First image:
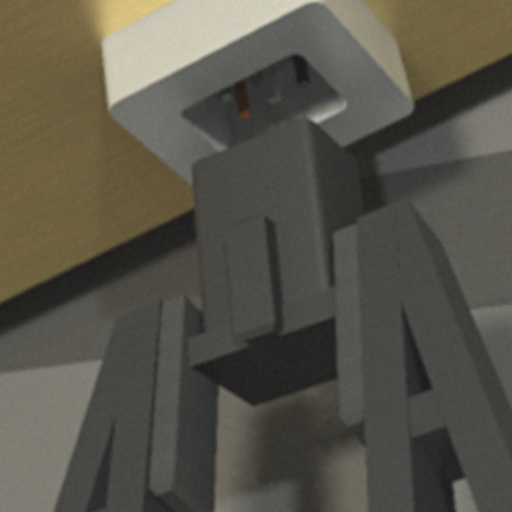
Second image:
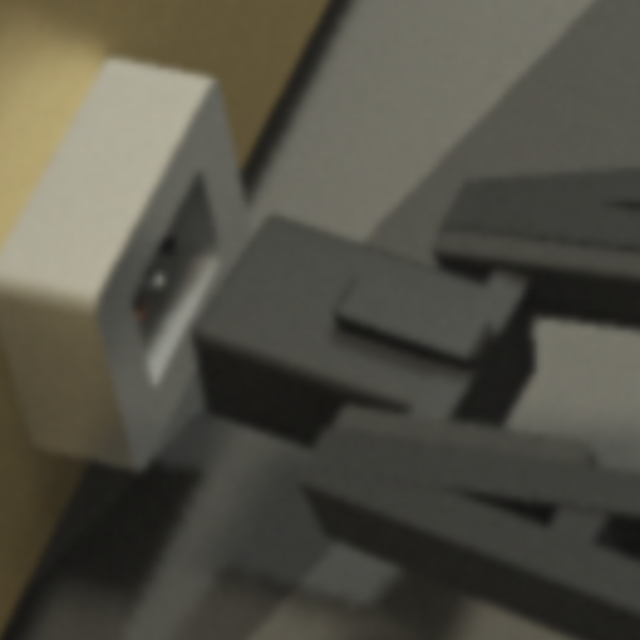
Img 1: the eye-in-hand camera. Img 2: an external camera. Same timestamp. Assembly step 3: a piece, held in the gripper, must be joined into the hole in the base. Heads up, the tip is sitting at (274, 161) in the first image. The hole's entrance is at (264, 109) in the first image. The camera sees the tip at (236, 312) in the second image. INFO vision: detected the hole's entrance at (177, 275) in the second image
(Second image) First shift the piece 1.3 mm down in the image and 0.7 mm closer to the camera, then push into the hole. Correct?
Not yet. That move goes the wrong way. Tilt the piece's rear end 6° up in the image, pivoting on its tip. Shift the piece 1.3 mm up in the image and 0.7 mm closer to the camera. Then guide it straight in.
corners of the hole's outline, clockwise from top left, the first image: (176, 112), (297, 50), (350, 106), (233, 164)
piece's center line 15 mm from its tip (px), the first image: (295, 354)
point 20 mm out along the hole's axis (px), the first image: (311, 349)
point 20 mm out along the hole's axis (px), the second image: (516, 348)
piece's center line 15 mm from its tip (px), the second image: (481, 395)
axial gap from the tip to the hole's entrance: 3.6 mm
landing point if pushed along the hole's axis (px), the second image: (177, 299)
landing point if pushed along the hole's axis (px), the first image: (266, 122)

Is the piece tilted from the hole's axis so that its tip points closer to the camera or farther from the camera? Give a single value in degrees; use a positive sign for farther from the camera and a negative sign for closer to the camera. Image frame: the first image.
-5

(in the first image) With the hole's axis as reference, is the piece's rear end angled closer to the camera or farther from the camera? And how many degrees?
farther, 5°
